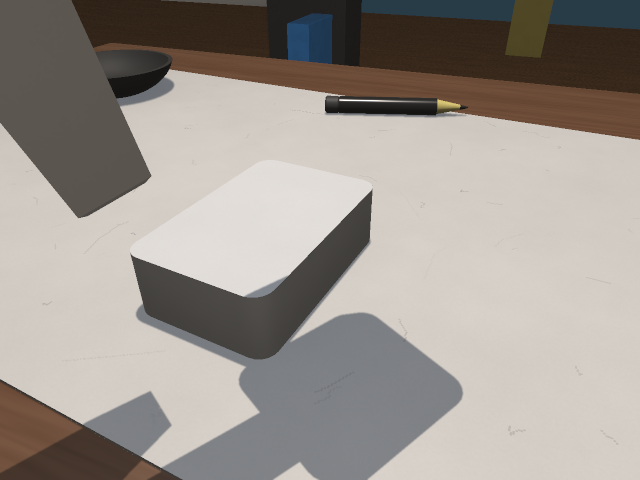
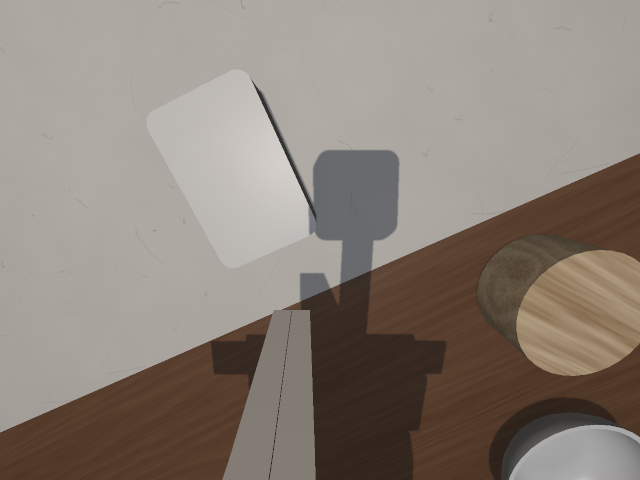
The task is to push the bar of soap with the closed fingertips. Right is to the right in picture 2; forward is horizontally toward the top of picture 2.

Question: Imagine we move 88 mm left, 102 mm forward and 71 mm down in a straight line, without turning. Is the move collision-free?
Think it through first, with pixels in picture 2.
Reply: Path of the gripper's tip: (293, 323) to (139, 87)
Height above the table: 63 mm to -8 mm
After 81 mm, a finger hits the bar of soap at (201, 192).
Answer: No
